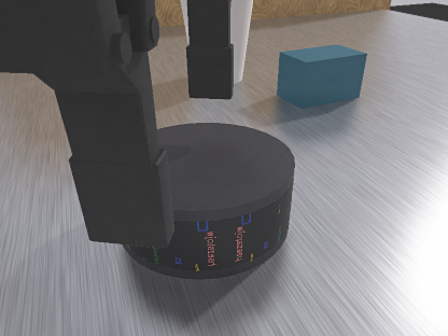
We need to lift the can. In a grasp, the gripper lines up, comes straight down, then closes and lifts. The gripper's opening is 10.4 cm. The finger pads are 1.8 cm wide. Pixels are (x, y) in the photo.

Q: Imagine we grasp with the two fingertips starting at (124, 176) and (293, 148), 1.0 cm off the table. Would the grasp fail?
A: Yes
